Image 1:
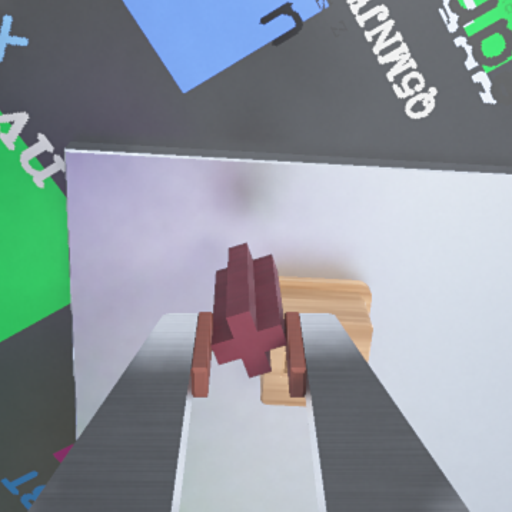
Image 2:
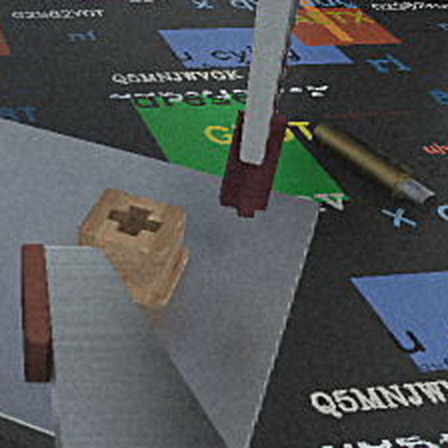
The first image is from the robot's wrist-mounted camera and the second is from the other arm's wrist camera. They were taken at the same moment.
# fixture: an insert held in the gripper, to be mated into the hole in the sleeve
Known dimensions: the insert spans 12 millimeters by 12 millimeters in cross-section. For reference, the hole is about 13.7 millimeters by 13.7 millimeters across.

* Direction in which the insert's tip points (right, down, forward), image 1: [-0.02, -0.30, 0.95]

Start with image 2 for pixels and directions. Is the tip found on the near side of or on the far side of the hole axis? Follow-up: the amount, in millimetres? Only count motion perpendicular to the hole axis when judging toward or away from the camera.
Far side, 12 mm

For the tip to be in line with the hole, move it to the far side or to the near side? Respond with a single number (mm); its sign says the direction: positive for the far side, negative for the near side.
-12

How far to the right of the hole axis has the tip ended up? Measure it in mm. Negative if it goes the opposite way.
27

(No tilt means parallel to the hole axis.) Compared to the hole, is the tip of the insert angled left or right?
Left.
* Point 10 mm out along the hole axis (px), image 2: (137, 186)
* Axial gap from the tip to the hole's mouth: 3 mm
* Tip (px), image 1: (246, 270)
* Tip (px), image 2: (242, 204)

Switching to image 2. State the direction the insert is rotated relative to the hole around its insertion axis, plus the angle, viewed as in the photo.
counterclockwise, 21.4°

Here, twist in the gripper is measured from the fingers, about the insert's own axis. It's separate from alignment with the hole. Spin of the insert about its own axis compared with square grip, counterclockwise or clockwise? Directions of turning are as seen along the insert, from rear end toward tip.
Counterclockwise
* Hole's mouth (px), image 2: (133, 218)
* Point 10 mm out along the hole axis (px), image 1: (320, 396)
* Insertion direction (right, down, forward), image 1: [0.00, -0.35, 0.94]
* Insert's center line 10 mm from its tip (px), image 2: (249, 173)
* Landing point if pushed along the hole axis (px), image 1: (246, 264)
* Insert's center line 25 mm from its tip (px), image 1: (249, 337)
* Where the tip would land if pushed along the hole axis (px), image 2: (240, 212)
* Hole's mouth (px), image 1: (315, 366)
